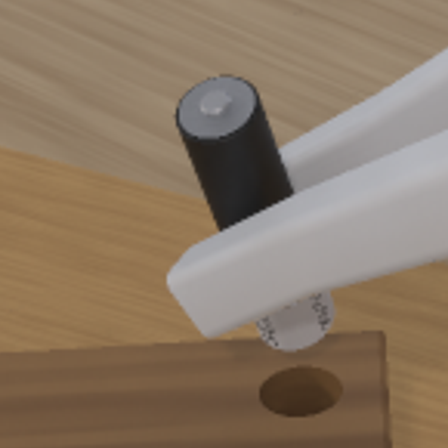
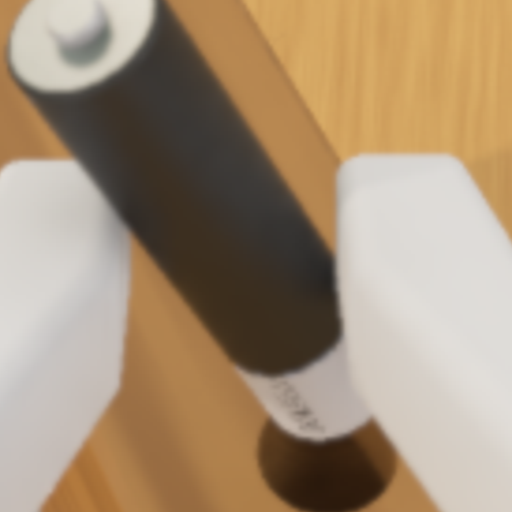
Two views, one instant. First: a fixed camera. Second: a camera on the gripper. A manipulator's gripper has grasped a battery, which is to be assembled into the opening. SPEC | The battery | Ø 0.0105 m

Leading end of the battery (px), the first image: (296, 318)
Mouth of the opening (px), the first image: (300, 391)
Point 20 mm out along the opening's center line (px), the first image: (293, 265)
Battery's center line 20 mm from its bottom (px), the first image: (262, 227)
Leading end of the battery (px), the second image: (331, 378)
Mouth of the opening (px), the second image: (327, 452)
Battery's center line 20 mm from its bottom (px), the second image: (231, 237)
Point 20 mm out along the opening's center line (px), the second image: (334, 320)
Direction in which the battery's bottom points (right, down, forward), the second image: [0.38, 0.53, 0.76]
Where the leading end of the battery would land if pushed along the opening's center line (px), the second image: (327, 452)
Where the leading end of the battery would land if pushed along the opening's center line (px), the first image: (300, 391)
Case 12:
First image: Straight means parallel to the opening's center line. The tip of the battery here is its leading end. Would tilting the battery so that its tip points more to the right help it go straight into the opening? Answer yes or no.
no
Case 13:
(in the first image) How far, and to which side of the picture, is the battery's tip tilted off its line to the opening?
11° to the right
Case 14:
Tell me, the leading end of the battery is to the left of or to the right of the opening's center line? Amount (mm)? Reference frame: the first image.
0.0 mm
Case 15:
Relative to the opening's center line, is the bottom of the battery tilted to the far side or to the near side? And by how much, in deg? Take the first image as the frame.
19° to the far side
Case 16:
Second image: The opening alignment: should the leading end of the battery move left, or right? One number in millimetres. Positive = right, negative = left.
0.0
